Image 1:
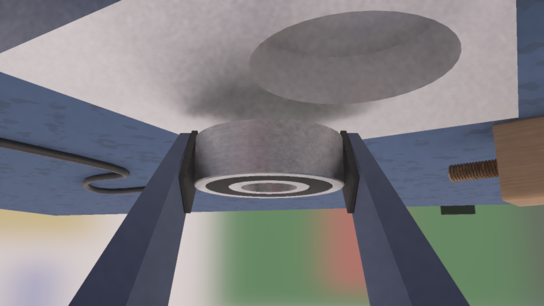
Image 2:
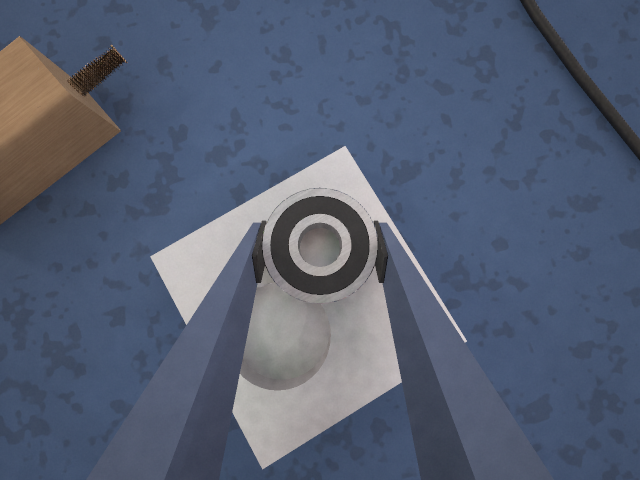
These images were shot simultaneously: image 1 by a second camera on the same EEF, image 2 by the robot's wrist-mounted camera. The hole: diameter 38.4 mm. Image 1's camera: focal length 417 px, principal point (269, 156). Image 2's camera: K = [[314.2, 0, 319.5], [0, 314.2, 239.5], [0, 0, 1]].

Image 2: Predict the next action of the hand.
Shift the grasped part 1.52 cm left and 3.16 cm toward the bottom of the picture. Then guide it straight in.
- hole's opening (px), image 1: (349, 68)
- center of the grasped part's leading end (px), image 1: (269, 142)
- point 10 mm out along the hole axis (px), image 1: (352, 119)
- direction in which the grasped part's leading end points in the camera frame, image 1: [0.00, -0.97, 0.24]
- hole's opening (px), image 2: (278, 335)
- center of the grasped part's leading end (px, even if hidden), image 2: (320, 247)
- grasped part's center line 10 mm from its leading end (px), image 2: (319, 245)
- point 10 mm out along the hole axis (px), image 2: (274, 341)
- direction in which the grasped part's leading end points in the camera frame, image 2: [0.00, 0.10, 0.99]
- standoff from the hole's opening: 0.58 cm
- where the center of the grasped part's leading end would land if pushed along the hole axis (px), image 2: (320, 249)
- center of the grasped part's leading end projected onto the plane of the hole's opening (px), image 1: (269, 120)
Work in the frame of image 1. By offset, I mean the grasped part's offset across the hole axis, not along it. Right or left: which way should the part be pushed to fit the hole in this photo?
It should be pushed to the right.
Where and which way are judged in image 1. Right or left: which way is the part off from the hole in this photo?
It's off to the left.
